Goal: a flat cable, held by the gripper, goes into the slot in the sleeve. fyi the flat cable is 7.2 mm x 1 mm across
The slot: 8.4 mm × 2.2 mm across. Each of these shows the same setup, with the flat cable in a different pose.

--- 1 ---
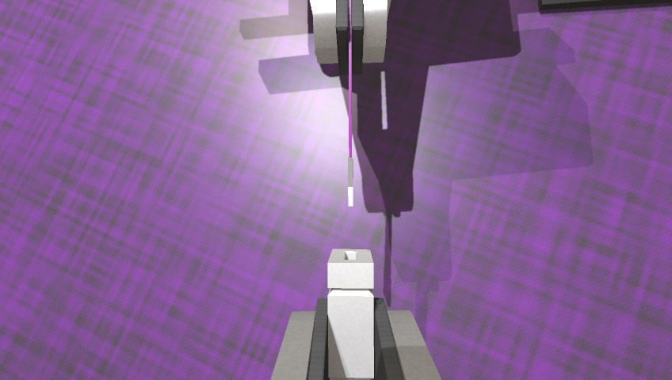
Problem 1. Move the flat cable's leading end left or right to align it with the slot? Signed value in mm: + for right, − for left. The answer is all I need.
0.0
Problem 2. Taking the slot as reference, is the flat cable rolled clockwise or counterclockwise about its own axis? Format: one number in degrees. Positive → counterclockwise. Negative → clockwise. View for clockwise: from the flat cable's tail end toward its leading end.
0
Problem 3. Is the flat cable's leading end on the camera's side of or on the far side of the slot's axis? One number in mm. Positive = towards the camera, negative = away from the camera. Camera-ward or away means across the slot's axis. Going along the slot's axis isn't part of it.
0.0
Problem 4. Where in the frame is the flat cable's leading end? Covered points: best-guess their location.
(350, 205)
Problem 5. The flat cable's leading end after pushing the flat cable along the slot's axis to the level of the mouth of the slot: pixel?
(350, 255)
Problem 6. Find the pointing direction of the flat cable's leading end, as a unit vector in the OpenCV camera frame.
[0.00, 1.00, 0.01]

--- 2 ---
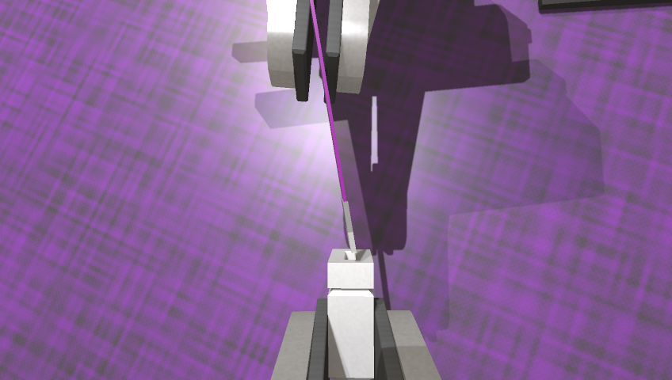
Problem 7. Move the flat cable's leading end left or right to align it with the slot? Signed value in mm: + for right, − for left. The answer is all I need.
-0.3
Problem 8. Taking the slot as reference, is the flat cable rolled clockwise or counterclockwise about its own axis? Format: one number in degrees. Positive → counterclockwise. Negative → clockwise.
4
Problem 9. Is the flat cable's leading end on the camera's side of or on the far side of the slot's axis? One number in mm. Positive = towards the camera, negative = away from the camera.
5.1
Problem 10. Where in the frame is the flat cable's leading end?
(352, 247)
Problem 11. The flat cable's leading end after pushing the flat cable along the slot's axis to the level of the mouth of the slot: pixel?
(352, 260)
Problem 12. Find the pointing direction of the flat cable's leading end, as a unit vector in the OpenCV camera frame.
[0.17, 0.98, 0.11]

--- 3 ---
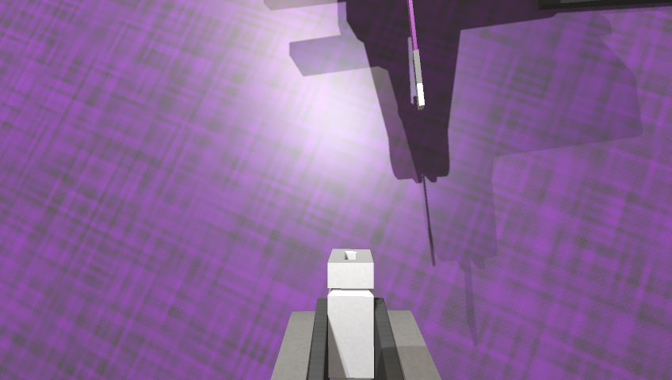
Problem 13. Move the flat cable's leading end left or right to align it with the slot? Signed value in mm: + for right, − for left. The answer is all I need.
-14.4
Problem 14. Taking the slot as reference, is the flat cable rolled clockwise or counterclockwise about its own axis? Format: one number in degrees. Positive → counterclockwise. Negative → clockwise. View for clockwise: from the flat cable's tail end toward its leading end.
-9
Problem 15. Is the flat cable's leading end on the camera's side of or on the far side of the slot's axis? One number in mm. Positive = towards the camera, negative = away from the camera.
5.2
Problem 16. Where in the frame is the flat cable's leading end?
(421, 107)
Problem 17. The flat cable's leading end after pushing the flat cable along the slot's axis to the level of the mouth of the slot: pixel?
(421, 262)
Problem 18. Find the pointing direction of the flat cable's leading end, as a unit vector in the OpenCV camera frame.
[0.13, 0.99, 0.10]

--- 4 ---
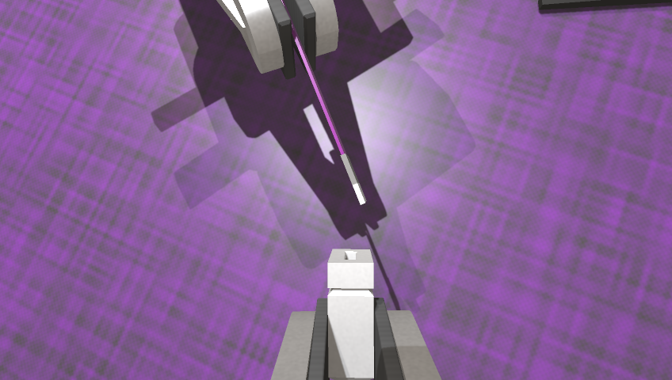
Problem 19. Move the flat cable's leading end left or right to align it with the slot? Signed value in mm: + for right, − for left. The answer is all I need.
-2.7
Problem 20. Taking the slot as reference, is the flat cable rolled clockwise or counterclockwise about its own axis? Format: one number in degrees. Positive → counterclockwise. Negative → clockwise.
-4
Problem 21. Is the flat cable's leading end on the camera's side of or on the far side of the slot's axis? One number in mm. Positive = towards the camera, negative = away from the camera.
6.6
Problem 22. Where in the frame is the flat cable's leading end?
(363, 202)
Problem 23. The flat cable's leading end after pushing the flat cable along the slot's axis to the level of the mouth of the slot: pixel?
(363, 261)
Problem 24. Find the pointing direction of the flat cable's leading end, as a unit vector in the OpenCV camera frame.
[0.38, 0.93, -0.01]

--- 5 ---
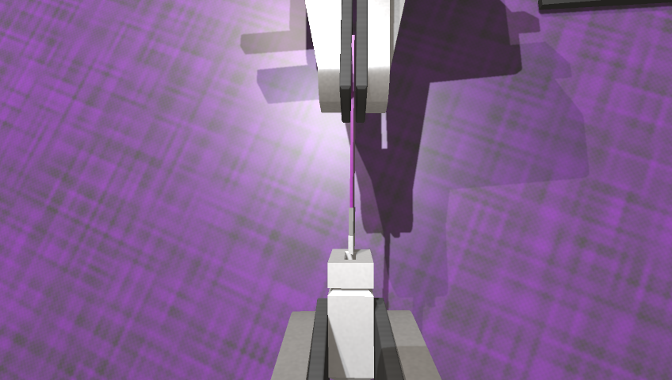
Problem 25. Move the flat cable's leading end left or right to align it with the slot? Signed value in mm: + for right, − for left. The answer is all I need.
-0.2
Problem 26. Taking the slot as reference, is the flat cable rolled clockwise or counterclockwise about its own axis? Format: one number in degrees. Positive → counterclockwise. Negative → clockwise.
-3
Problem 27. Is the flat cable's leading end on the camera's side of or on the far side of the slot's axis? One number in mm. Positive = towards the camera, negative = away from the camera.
-3.1
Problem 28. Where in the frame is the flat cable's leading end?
(351, 251)
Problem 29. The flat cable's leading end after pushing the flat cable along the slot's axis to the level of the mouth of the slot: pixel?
(351, 252)
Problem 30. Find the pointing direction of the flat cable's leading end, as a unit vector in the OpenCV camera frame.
[-0.01, 1.00, -0.01]

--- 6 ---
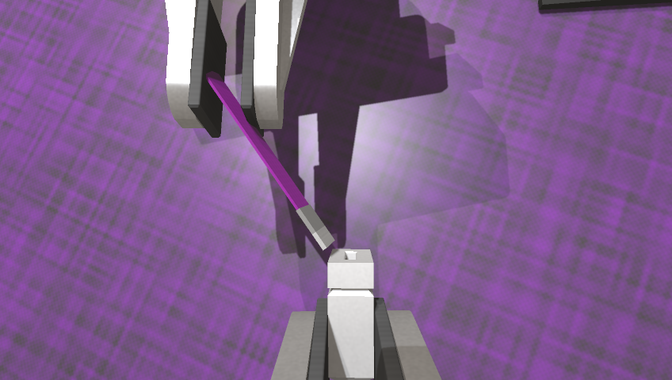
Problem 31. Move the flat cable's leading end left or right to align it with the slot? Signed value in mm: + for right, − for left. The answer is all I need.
4.7
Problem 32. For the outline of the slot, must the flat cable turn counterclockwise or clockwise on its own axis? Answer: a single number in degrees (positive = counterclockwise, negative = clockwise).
12
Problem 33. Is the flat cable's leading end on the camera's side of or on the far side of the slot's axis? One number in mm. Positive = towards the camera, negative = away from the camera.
-0.1
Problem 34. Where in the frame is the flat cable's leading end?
(329, 245)
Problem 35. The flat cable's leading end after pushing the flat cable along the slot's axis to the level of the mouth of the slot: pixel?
(329, 255)
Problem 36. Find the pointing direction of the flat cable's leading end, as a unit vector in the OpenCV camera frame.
[0.57, 0.82, -0.06]
